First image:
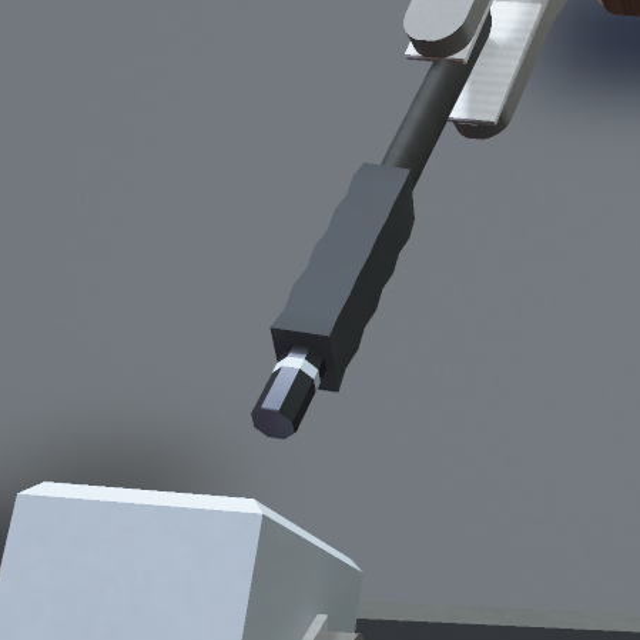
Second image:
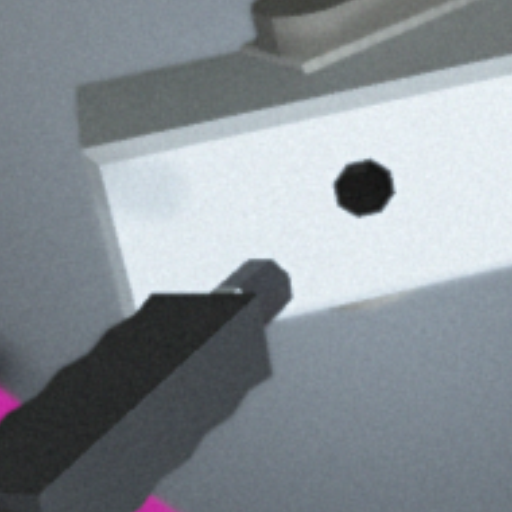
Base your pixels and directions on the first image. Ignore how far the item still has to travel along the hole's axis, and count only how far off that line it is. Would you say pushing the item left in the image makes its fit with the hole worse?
No
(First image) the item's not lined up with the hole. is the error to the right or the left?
to the right
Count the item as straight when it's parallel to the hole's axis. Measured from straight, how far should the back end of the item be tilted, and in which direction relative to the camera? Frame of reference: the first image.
27°, toward the camera
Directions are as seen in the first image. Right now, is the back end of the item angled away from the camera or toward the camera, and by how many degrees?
Away from the camera, 27 degrees
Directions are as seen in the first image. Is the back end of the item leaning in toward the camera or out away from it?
away
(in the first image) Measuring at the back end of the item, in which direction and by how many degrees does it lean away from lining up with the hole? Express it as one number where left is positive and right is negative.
-13°
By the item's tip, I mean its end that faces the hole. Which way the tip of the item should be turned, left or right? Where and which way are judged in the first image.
It should be turned to the right.
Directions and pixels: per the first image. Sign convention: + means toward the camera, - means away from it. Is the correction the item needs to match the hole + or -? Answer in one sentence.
The correction is +.
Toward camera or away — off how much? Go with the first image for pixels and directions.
9.0 mm away from the camera.
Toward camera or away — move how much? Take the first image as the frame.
9.0 mm toward the camera.
